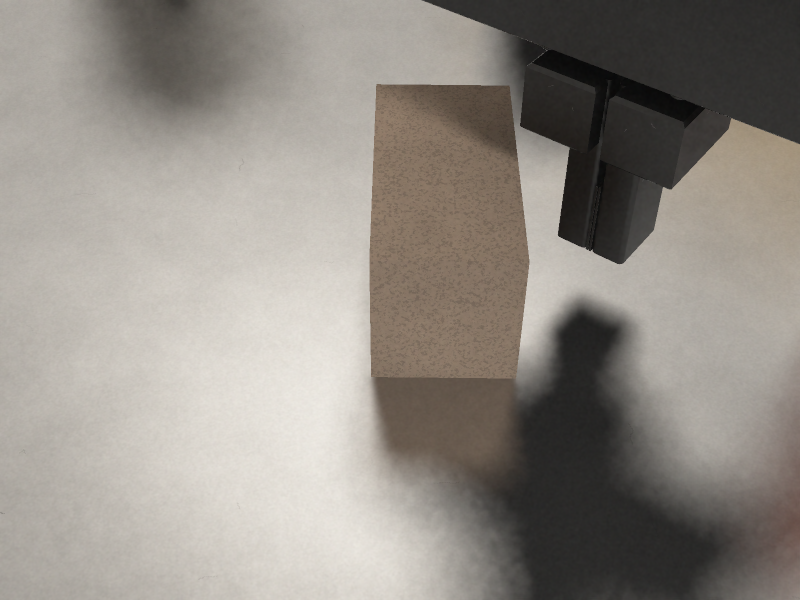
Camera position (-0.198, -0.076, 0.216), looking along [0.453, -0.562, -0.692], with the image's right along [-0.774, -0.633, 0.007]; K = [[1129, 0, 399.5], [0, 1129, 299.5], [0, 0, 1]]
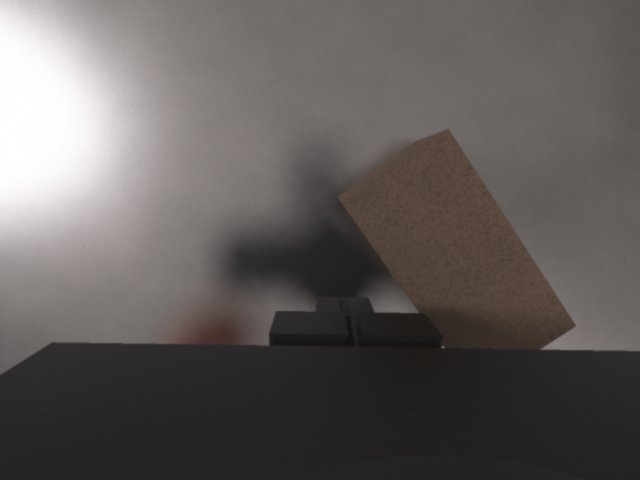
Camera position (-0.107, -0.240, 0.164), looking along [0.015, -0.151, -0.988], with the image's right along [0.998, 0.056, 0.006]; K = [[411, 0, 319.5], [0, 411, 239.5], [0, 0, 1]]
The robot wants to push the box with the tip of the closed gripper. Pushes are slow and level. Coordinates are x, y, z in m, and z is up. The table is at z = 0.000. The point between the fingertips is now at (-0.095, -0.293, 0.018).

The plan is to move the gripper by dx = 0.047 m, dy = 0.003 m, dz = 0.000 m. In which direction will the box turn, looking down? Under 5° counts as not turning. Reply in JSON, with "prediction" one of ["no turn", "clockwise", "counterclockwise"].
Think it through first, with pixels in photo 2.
The push goes from (341, 321) to (469, 320).
In photo 2, it goes mostly right.
The center of mass is at (443, 254).
The push's line passes below the center of mass.
Pushing right, below the center of mass, turns it counterclockwise.
Answer: {"prediction": "counterclockwise"}
